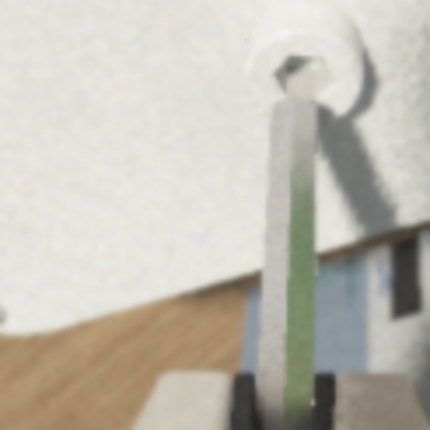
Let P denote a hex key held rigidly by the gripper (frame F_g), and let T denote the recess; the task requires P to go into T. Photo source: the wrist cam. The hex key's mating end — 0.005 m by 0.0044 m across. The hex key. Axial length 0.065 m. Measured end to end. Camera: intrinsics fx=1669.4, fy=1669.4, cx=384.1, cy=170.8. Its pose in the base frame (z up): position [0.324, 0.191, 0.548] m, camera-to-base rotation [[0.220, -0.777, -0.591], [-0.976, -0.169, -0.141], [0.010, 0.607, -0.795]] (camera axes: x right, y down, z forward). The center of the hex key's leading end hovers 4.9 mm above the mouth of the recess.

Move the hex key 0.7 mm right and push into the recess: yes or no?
No. Swing the hex key's back end 3 degrees to the near side, pivoting on its leading end. Turn it 20 degrees counterclockwise, as seen from its back end. Then make that move, and push it straight in.
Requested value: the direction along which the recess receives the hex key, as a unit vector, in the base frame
[0.00, 0.00, -1.00]
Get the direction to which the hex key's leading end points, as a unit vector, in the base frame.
[0.05, 0.02, -1.00]
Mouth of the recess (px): (303, 81)
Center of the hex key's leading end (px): (294, 113)
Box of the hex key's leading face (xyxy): [271, 93, 317, 132]
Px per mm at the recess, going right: 10.3
